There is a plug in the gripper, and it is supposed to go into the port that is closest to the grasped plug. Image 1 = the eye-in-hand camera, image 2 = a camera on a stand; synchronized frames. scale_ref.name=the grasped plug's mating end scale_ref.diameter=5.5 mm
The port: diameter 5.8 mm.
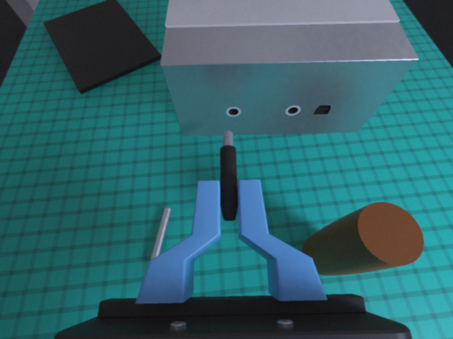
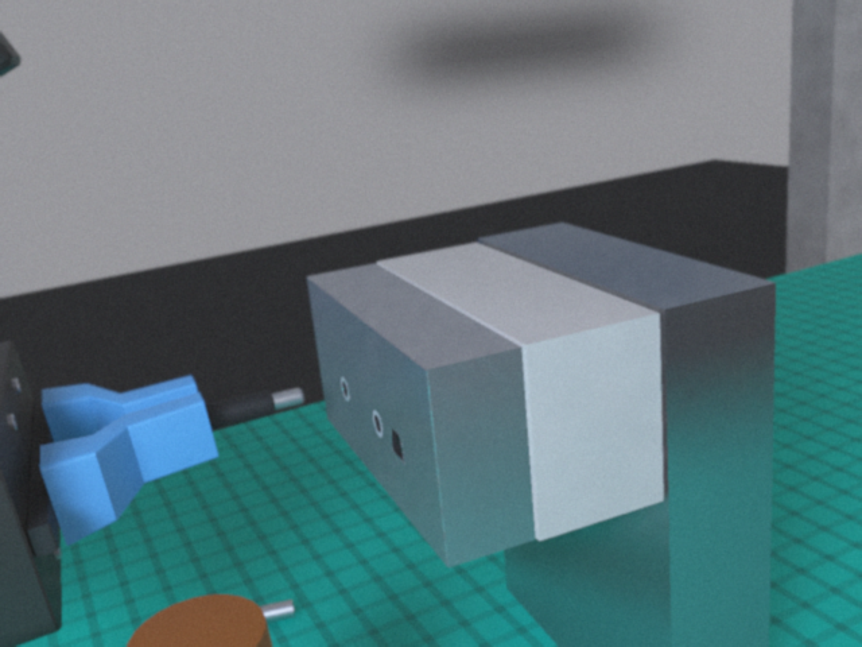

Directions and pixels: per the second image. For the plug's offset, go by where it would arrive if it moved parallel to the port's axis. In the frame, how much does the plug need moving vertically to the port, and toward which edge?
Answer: 1 mm, toward the bottom edge
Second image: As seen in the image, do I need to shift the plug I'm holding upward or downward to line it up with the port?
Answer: downward
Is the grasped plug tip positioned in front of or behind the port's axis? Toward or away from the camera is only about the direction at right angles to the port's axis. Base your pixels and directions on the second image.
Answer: Behind
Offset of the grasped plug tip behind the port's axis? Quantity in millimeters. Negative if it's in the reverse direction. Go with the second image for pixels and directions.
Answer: +3
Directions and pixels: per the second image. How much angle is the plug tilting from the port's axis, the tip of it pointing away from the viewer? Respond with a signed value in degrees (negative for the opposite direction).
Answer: 0
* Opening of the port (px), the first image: [233, 111]
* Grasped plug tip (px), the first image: [227, 132]
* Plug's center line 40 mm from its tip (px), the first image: [229, 201]
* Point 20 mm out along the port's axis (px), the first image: [234, 140]
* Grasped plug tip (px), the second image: [302, 395]
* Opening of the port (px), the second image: [345, 389]
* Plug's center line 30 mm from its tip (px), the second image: [214, 415]
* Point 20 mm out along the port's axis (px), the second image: [288, 402]
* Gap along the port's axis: 14 mm
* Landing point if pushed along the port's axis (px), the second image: [342, 385]
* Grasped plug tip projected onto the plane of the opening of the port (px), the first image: [227, 111]
